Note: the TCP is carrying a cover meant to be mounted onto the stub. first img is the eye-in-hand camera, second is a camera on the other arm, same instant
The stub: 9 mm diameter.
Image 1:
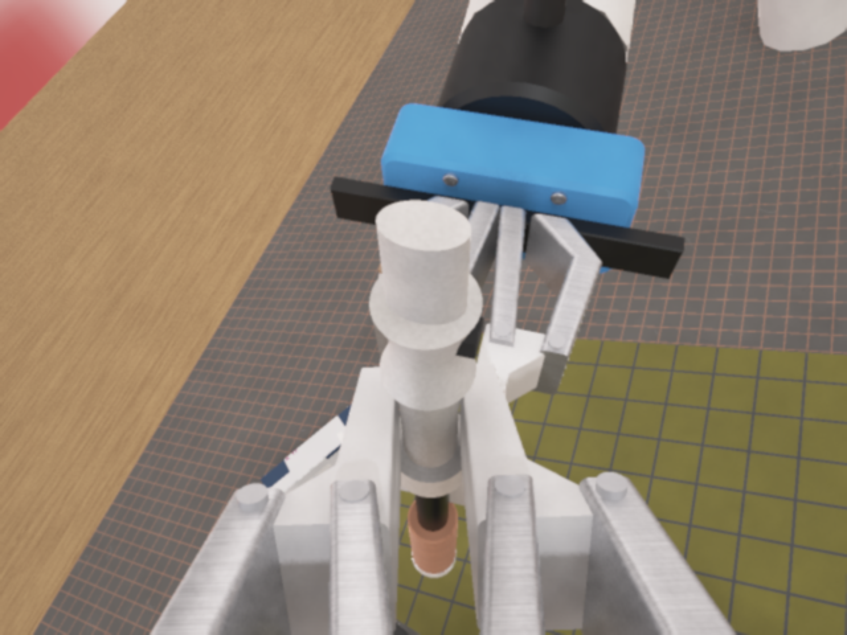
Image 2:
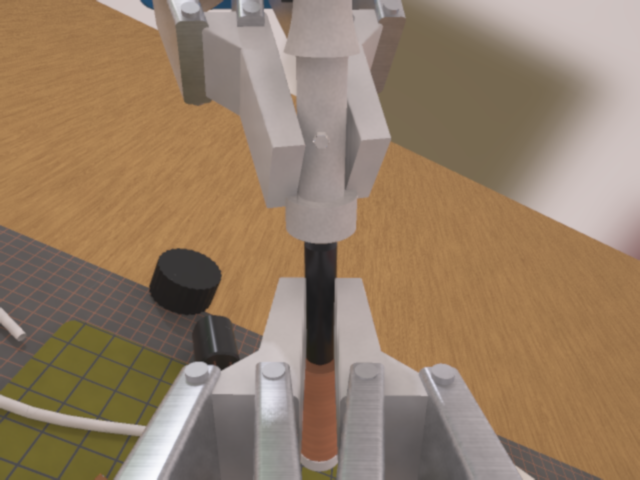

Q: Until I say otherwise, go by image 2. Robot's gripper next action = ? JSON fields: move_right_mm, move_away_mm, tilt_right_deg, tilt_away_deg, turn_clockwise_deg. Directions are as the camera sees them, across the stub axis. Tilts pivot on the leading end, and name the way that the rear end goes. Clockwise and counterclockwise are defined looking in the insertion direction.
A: {"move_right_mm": 0.0, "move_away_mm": 0.0, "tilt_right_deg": 0, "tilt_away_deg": 0, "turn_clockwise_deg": 0}
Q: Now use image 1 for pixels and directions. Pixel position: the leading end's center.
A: (430, 458)
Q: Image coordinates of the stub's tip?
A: (431, 463)
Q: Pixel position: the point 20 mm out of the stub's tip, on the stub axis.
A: (429, 429)
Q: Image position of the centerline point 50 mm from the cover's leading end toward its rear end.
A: (427, 348)
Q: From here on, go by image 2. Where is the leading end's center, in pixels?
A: (320, 227)
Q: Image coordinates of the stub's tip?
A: (320, 238)
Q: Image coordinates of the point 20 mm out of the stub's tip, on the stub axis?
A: (321, 167)
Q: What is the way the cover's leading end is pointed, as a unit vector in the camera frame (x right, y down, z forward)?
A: [-0.01, 0.88, 0.48]
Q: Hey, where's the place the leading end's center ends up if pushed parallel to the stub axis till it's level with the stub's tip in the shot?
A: (320, 238)
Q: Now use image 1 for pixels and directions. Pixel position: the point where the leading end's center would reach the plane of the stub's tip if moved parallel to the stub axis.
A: (431, 464)
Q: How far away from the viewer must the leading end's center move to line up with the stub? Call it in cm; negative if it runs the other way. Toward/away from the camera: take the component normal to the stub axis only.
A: 0.0
